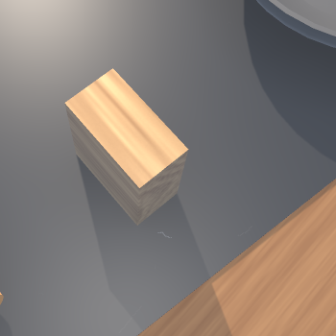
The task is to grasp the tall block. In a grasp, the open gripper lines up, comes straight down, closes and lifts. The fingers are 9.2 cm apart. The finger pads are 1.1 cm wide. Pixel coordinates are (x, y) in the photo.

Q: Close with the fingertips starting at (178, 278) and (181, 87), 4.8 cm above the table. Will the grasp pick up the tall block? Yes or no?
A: No
